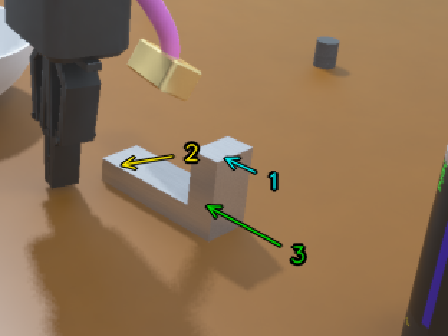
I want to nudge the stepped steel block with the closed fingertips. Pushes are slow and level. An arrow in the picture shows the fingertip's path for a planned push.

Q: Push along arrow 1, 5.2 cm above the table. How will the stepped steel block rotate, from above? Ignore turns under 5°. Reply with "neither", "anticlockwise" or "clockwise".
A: neither
